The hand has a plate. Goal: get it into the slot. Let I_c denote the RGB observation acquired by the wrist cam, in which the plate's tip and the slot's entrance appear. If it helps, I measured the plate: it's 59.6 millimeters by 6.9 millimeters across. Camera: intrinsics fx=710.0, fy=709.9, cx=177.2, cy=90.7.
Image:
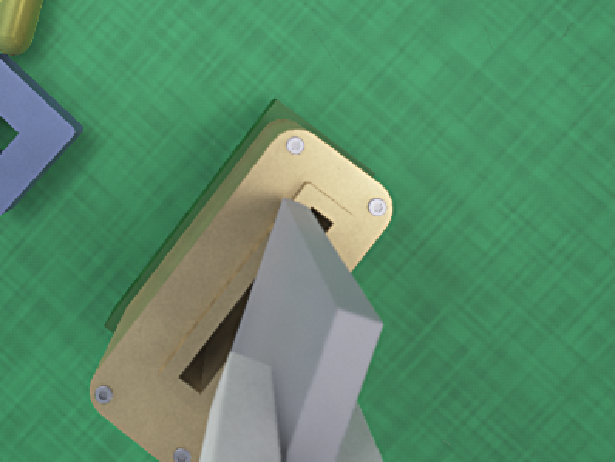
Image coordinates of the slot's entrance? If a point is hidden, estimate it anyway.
(255, 300)

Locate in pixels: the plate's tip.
(260, 303)

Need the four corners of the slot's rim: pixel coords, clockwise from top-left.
(311, 205), (334, 223), (200, 394), (178, 377)

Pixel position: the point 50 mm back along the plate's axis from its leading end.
(273, 383)

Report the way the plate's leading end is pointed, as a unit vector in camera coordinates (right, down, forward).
[0.06, -0.03, 1.00]

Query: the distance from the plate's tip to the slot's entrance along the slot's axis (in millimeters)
0.4 mm

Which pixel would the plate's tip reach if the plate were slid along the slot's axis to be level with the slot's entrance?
(260, 303)

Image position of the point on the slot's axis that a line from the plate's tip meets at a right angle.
(255, 301)

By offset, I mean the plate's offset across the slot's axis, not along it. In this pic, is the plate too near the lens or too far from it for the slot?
Too far

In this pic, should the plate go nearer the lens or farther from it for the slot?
Nearer

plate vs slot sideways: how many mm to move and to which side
1.2 mm, left

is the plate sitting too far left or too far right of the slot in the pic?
too far right

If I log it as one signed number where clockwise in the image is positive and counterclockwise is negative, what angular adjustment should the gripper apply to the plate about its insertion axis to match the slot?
19°

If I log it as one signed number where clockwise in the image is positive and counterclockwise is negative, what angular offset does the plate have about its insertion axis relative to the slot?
-19°

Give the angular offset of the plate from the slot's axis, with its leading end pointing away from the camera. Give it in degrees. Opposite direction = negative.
-1

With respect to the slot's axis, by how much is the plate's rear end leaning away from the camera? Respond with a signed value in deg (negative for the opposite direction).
1

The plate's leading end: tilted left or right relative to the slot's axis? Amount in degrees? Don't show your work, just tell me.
left, 1°

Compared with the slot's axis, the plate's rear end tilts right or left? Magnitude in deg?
right, 1°
